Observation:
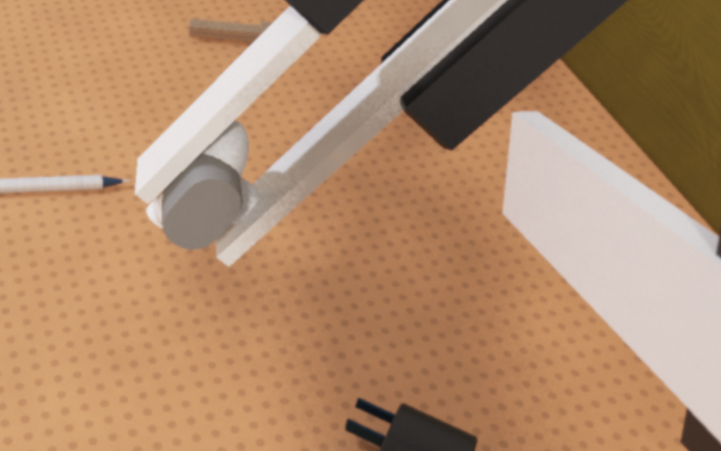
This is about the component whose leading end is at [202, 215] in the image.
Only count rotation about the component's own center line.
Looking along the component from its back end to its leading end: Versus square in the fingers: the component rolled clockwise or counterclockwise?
Clockwise

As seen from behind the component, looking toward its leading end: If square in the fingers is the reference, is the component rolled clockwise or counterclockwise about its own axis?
Clockwise

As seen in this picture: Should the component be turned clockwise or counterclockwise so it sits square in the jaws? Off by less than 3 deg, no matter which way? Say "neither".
Clockwise
